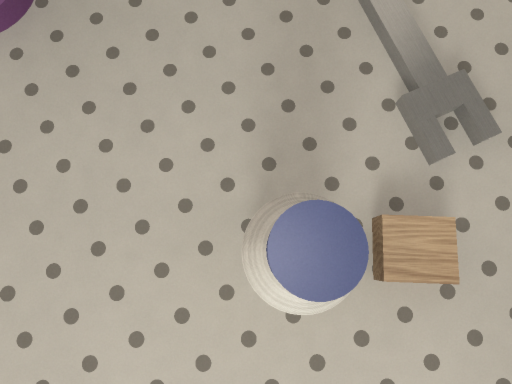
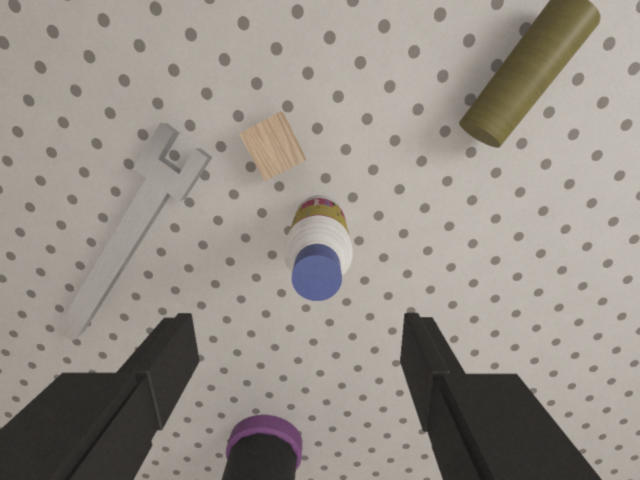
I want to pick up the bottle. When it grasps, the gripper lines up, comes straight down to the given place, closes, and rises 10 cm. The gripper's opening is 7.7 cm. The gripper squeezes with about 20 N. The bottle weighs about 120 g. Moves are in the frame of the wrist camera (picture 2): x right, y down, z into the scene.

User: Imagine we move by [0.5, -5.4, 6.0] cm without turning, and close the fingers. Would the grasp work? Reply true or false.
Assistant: false

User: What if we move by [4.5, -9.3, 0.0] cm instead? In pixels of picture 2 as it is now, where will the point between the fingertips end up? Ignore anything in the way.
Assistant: [418, 91]

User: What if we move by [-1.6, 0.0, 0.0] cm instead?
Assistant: [256, 337]
